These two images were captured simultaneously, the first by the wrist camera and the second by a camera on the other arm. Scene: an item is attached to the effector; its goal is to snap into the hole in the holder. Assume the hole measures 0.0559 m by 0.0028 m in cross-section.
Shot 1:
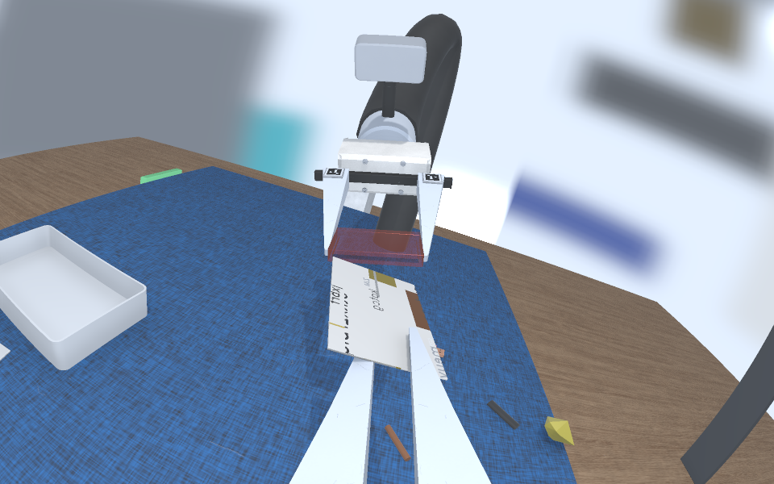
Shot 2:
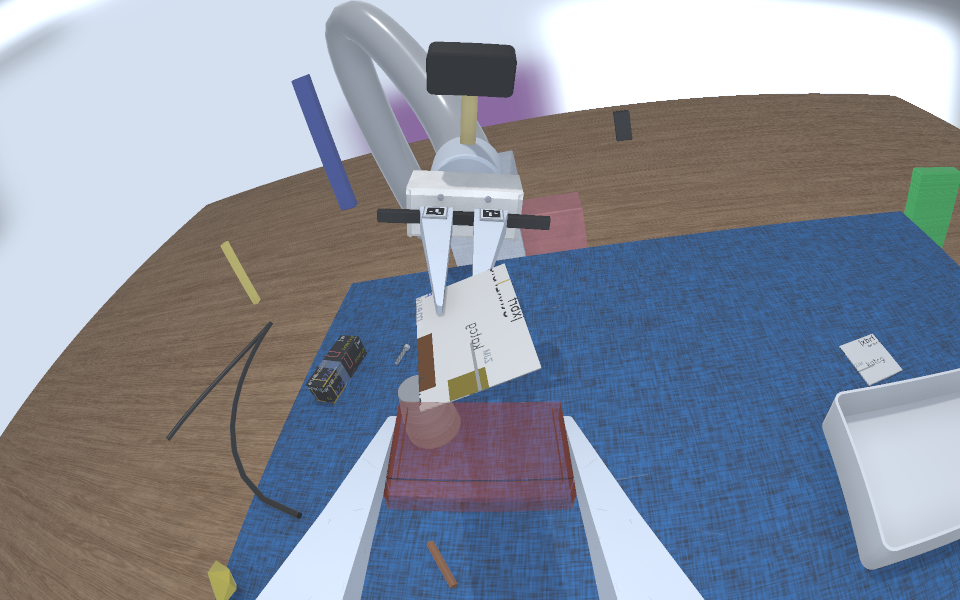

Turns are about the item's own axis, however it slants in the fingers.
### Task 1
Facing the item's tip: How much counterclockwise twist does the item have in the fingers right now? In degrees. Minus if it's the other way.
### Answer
24
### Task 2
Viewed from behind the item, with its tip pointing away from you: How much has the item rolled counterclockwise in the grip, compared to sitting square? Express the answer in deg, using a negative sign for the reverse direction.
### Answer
-24
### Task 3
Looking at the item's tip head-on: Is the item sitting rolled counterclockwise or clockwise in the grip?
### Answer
counterclockwise
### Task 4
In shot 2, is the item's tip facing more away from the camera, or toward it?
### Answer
toward
